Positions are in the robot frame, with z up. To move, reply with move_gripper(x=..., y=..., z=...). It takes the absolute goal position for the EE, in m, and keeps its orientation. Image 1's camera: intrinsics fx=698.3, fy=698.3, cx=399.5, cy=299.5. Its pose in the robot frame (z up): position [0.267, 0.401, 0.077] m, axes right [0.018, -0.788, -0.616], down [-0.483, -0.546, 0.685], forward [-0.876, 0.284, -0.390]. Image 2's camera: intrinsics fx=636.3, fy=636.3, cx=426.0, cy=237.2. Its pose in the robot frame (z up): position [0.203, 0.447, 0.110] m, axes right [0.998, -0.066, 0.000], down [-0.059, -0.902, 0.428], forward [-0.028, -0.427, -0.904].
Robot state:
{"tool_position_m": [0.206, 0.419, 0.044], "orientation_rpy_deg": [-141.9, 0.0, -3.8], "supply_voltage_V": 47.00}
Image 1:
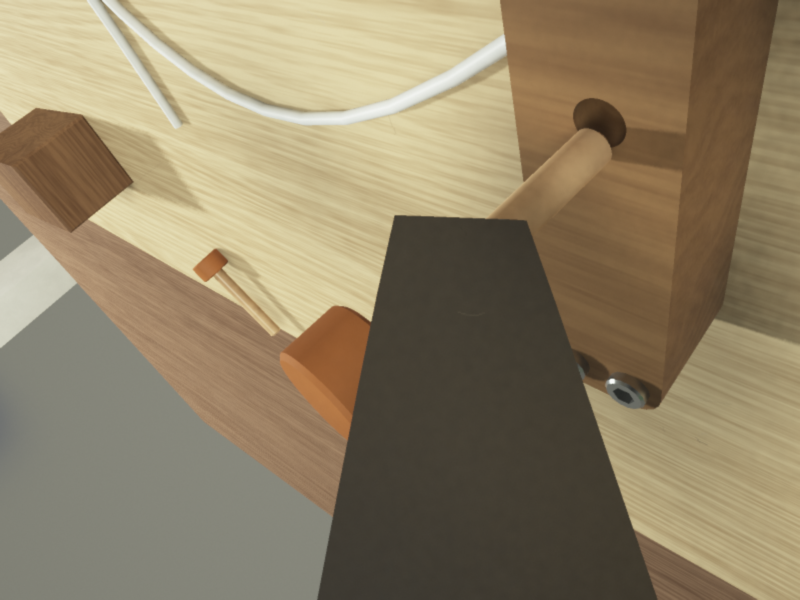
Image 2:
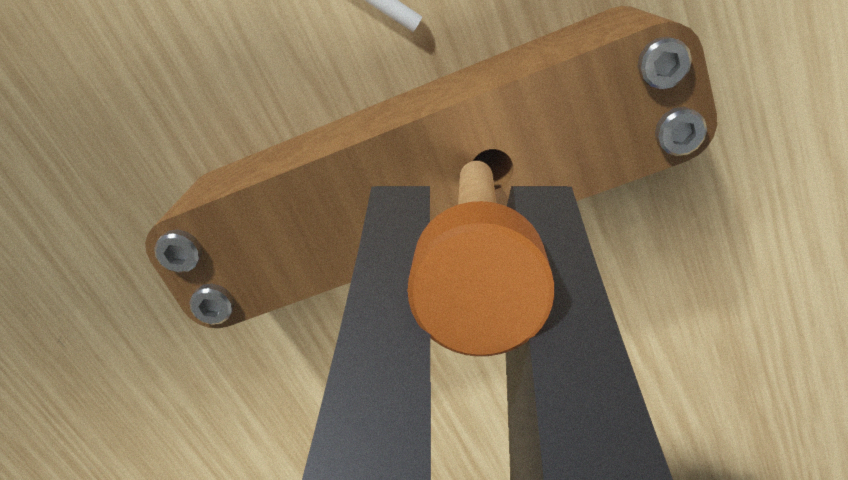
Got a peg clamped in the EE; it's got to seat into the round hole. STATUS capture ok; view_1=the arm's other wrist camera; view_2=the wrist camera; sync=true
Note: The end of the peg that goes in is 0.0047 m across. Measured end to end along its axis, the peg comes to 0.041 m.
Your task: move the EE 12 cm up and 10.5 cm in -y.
move_gripper(x=0.206, y=0.314, z=0.164)

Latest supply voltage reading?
47.00 V
